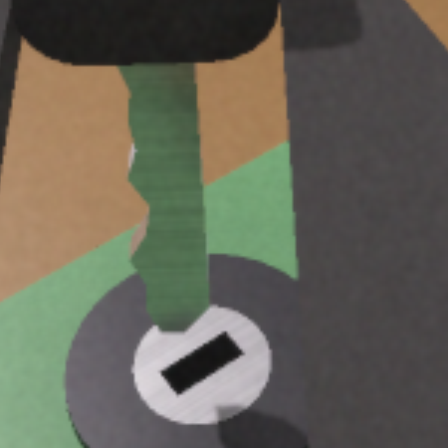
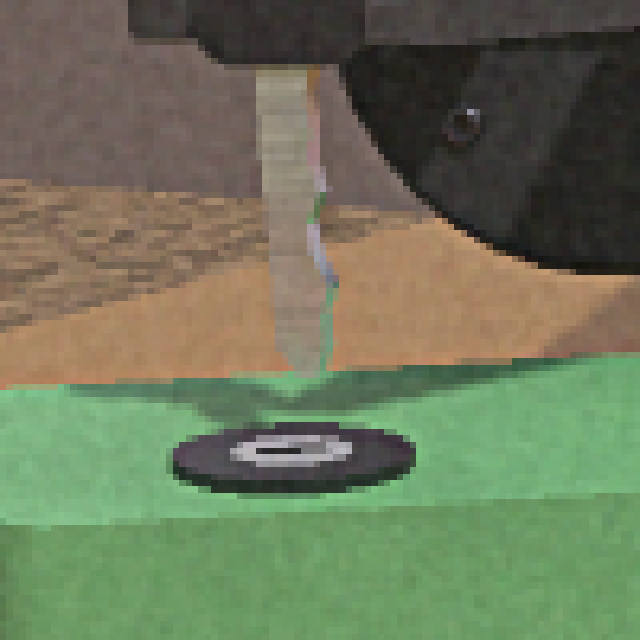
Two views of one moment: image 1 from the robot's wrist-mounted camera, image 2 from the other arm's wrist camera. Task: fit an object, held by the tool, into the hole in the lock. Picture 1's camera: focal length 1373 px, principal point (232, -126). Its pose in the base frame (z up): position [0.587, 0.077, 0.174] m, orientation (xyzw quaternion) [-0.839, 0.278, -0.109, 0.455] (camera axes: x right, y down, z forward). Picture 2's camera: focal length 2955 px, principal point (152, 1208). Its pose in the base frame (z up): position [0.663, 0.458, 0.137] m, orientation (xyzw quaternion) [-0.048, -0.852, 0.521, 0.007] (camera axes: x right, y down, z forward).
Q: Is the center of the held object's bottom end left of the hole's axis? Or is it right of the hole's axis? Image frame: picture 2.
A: right
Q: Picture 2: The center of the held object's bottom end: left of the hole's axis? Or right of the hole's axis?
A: right
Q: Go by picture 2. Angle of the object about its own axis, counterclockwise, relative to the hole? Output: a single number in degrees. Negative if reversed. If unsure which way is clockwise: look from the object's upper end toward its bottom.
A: -34
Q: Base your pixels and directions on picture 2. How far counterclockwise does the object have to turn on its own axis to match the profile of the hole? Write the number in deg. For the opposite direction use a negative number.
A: 34
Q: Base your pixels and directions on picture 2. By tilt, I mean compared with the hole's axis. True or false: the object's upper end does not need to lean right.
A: false
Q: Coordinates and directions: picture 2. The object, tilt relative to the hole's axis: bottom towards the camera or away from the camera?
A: away
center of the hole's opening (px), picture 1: (202, 363)
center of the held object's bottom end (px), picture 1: (173, 321)
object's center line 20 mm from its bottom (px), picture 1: (159, 150)
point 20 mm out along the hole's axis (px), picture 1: (182, 215)
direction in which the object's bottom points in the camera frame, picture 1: [0.03, 0.86, 0.51]
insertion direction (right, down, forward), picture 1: [0.07, 0.82, 0.56]
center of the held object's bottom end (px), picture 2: (313, 373)
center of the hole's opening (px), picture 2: (292, 450)
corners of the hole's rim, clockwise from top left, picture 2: (255, 448), (325, 444), (329, 451), (258, 455)
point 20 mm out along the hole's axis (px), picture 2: (289, 252)
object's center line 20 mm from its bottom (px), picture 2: (298, 172)
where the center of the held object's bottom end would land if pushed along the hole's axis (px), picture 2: (313, 449)
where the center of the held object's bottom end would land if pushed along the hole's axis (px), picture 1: (181, 375)
